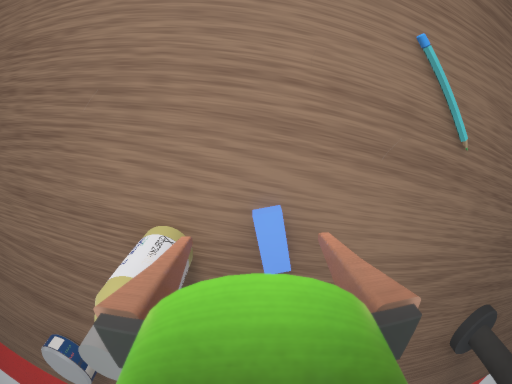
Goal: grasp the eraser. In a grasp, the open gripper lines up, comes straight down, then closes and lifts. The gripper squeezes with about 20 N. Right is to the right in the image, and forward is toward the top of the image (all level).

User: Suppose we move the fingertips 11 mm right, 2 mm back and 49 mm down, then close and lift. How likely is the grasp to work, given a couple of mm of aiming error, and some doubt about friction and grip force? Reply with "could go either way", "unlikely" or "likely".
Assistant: could go either way

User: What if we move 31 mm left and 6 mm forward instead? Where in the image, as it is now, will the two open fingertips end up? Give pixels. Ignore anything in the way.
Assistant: (136, 228) and (257, 227)

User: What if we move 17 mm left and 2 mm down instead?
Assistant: (163, 237) and (284, 235)

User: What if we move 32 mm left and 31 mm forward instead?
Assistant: (126, 182) and (254, 177)

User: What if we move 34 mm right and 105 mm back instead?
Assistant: (258, 362) and (341, 353)

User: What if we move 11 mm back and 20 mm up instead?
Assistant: (186, 280) and (325, 276)

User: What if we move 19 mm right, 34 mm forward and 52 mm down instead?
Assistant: (234, 157) and (328, 155)

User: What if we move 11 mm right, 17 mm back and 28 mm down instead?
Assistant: (222, 243) and (322, 239)
